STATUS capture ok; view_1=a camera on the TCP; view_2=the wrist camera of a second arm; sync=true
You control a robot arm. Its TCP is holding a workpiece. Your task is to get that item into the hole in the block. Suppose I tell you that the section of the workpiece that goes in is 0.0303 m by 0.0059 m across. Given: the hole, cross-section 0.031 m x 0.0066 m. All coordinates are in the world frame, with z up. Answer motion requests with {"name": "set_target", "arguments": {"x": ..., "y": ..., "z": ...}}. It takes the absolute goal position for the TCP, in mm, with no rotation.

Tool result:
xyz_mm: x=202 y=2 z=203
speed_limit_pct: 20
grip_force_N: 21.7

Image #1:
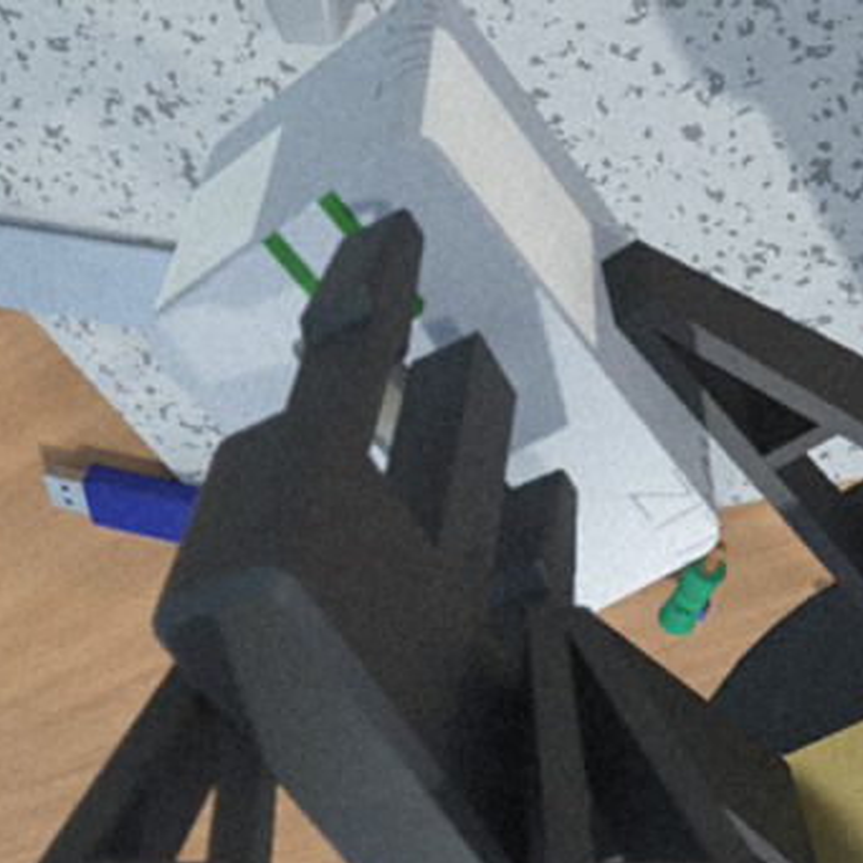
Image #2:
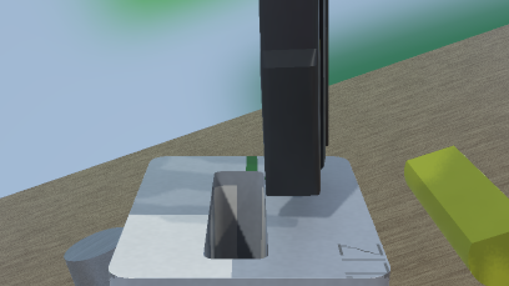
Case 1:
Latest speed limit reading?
20%

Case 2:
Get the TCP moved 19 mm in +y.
{"name": "set_target", "arguments": {"x": 202, "y": 21, "z": 203}}
